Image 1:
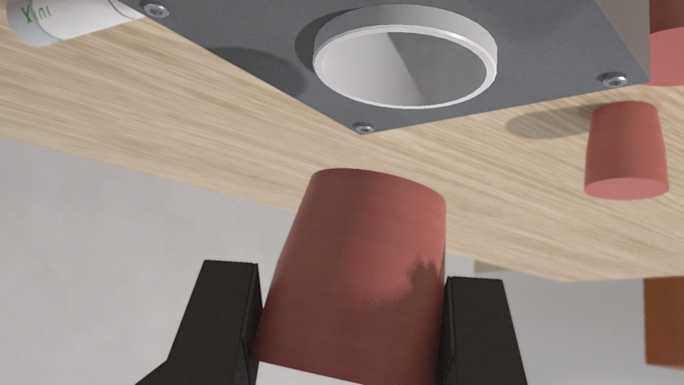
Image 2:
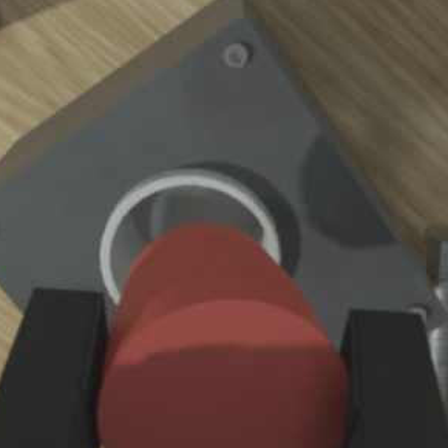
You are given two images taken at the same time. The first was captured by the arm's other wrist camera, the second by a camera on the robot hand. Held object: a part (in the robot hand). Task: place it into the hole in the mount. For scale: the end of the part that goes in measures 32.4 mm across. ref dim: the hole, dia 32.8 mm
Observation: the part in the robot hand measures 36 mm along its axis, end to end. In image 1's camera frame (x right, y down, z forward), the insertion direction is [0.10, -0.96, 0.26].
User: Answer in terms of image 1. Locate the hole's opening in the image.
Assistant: [402, 73]
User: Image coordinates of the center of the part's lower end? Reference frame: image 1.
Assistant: [377, 192]
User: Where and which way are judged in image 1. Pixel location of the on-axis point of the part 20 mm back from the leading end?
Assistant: [357, 292]
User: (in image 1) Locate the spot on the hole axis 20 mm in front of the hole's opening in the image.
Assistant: [395, 168]
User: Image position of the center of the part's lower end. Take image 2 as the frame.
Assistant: [202, 294]
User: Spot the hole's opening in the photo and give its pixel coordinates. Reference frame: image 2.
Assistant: [190, 261]
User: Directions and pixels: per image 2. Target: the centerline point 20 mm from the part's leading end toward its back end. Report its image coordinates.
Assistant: [214, 353]
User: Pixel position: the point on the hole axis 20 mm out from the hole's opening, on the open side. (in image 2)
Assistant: [185, 306]
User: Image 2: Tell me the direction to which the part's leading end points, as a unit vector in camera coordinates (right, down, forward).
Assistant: [-0.09, -0.34, 0.93]
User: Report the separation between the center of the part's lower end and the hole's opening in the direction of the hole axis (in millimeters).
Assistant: 24
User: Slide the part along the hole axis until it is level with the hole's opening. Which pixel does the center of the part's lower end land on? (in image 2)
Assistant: [205, 242]
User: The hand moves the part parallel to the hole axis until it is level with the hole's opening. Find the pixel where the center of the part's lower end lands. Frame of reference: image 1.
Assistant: [387, 81]
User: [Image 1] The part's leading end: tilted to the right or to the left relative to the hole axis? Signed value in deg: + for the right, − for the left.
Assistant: 7
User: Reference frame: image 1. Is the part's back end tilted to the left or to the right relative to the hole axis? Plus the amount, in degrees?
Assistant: 7° left
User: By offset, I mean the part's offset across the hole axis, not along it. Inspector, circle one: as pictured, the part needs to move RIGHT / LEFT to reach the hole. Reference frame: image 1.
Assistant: Right
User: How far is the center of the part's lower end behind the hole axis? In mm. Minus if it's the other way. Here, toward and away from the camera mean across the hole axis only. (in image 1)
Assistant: 4
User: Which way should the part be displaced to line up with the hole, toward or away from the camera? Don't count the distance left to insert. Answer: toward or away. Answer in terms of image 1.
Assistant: toward
